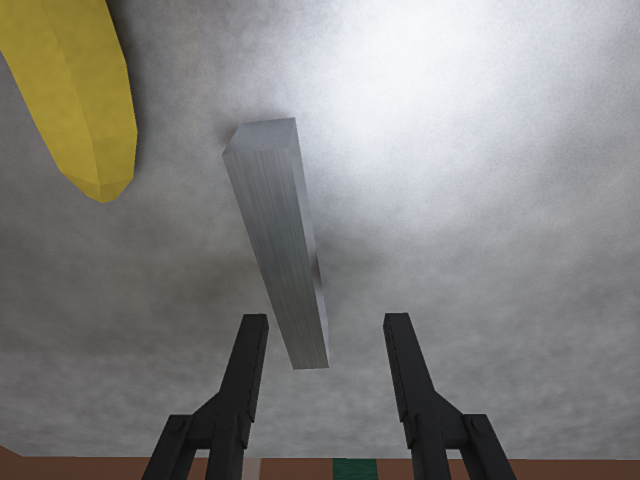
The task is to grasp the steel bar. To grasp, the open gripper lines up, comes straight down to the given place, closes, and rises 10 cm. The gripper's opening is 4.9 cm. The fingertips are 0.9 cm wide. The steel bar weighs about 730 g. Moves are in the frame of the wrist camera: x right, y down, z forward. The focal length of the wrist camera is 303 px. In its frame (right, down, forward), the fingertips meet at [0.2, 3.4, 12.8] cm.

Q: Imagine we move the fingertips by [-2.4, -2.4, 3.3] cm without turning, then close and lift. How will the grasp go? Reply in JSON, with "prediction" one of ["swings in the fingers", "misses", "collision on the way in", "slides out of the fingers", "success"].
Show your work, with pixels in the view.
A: Open fingertips: [234, 259] and [326, 258]
Their height above the table: 0.6 cm
Way in: clear.
The fingers overlap it by 2.5 cm from their tips.
Width at the pads: 2.2 cm
Once gripped, the pads press on it head-on.
Weight: about 730 g
Center of mass: [294, 270], 0.1 cm horizontally from the middle of where it's gripped
The pads can hold that.
Answer: {"prediction": "success"}

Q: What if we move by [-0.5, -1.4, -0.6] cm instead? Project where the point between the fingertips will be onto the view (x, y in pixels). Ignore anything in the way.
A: [312, 290]

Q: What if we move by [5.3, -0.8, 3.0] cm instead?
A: [426, 290]
